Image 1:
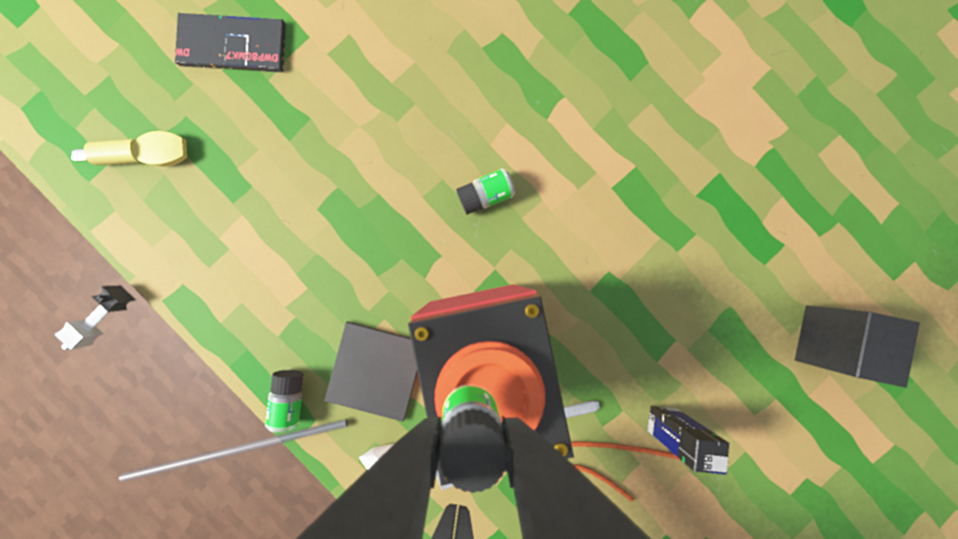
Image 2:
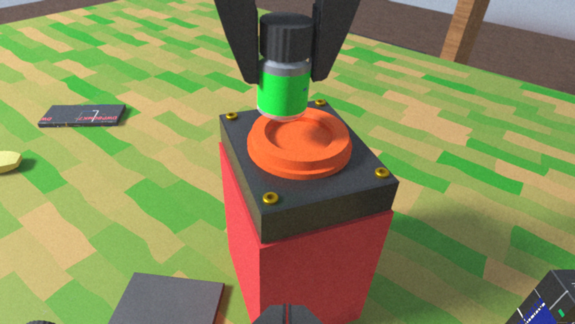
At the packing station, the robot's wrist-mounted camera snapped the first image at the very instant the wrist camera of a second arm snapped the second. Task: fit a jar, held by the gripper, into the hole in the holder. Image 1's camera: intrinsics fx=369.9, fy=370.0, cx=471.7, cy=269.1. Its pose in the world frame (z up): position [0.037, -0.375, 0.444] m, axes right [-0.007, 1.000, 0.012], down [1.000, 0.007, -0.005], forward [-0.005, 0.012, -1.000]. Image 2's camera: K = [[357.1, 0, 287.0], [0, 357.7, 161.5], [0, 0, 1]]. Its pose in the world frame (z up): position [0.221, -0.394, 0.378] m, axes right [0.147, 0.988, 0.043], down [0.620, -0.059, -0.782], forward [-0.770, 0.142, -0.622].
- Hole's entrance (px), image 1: (491, 401)
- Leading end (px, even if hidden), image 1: (470, 409)
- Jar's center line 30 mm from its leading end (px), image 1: (472, 445)
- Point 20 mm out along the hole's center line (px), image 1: (494, 421)
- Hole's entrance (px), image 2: (300, 131)
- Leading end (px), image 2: (281, 111)
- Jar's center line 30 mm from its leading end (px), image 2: (285, 40)
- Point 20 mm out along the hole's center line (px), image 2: (303, 90)
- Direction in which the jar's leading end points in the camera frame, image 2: [-0.06, 0.78, 0.62]
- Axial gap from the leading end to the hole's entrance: 10 mm
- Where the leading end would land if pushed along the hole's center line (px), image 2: (281, 131)
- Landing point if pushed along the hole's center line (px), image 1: (470, 400)

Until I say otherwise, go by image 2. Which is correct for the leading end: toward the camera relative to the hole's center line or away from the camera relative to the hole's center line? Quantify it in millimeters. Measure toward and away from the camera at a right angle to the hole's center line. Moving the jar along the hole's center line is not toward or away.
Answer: Toward, 1 mm

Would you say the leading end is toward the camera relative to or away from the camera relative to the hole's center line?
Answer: Toward

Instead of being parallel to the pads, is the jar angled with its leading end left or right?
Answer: Left

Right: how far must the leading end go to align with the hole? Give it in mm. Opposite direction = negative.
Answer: 9

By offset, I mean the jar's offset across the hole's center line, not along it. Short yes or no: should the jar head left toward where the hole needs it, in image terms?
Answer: No

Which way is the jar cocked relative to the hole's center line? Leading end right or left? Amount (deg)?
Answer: Left, 1°
